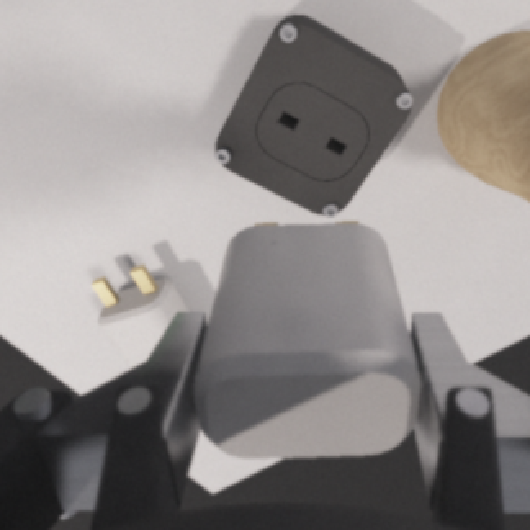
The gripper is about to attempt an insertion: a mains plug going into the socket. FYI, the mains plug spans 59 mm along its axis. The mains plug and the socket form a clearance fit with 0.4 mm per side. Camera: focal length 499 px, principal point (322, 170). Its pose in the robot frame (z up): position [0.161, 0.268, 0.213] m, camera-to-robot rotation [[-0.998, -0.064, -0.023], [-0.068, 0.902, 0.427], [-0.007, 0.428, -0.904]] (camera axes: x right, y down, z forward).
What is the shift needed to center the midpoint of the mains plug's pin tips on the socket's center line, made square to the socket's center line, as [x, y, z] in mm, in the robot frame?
[0.1, 0.4, 0.0]

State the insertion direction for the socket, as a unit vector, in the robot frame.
[0.00, 0.00, -1.00]

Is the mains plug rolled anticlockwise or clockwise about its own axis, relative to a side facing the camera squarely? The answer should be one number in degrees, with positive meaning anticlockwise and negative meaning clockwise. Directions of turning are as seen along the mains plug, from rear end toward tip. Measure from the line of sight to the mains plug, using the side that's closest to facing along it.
0

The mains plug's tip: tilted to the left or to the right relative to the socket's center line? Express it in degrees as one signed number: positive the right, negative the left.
-2

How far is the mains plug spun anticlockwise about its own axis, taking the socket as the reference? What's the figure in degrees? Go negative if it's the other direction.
30

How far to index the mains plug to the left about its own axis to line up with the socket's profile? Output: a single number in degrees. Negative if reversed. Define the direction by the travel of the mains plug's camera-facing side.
-30

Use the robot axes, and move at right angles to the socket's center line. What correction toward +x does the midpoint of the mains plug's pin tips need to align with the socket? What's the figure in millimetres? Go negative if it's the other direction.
0.1

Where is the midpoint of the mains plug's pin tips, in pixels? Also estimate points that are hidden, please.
(306, 227)

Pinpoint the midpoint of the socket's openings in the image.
(312, 134)

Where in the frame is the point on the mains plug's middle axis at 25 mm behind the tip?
(307, 286)

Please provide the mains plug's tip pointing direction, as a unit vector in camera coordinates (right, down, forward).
[-0.03, -0.45, 0.89]

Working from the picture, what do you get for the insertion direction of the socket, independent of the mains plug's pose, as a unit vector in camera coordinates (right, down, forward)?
[0.01, -0.43, 0.90]

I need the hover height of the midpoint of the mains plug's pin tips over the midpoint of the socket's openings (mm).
71.5

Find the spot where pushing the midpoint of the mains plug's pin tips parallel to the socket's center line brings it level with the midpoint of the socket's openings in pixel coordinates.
(312, 133)
